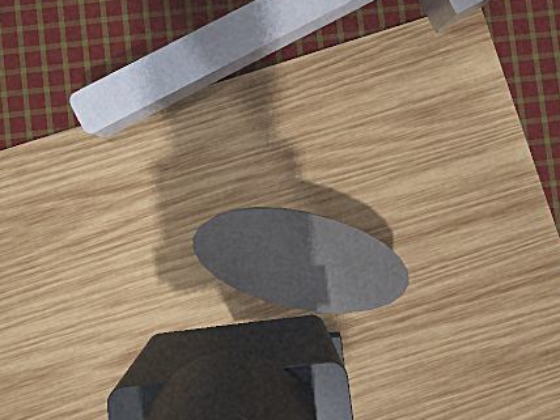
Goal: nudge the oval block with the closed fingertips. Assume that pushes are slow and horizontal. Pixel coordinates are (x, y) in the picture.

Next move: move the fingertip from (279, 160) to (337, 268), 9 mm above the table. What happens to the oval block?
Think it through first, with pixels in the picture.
In the picture, it goes mostly down.
The center of mass is at (298, 256).
The push's line passes right of the center of mass.
Pushing down, right of the center of mass, turns it clockwise.
Answer: It slides, and turns clockwise by about 20° (seen from above).
